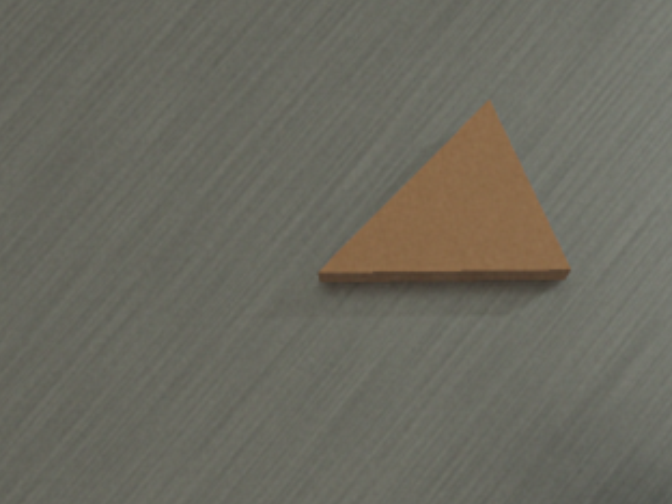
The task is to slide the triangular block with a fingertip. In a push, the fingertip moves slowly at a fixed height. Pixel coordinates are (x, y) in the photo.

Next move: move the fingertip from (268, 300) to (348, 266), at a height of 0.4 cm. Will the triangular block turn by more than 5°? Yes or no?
No
